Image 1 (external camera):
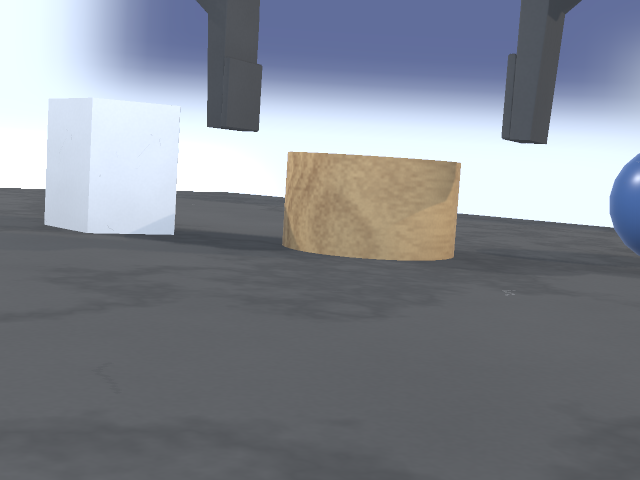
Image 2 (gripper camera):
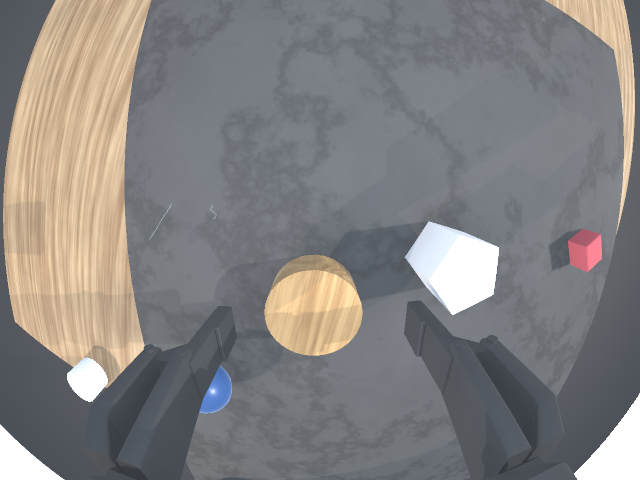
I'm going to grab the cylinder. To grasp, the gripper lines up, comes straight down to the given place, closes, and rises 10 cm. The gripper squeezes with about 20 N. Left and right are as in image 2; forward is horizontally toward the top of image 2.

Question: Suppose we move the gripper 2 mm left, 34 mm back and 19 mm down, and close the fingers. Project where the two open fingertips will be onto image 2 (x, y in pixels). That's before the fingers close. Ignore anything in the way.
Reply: (245, 353) and (387, 349)

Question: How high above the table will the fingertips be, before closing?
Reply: 16 mm

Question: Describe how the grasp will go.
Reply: It slips out as the fingers close.

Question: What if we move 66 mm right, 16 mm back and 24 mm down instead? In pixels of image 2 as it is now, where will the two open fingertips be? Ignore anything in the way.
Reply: (352, 326) and (479, 314)

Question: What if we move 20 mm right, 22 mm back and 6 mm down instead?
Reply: (275, 350) and (428, 342)
